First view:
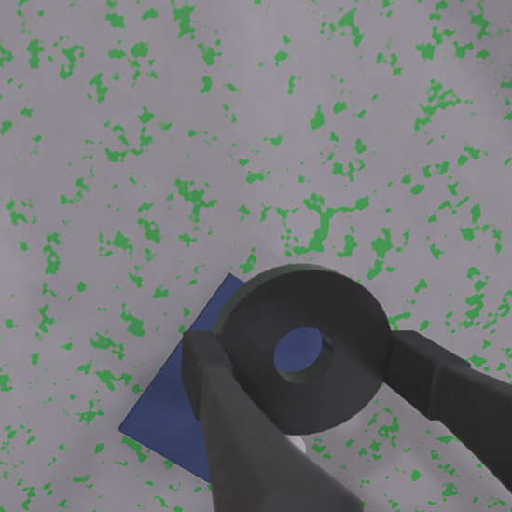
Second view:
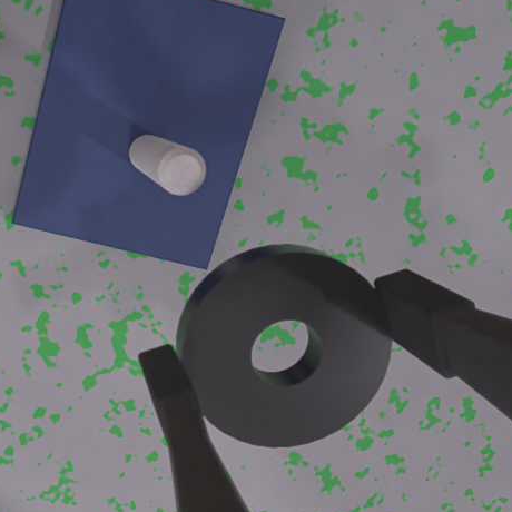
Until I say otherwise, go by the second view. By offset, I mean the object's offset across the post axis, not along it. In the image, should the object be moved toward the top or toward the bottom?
Top
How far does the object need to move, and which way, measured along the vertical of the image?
37 mm toward the top
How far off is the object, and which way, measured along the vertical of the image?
37 mm toward the bottom
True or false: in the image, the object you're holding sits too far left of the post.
False
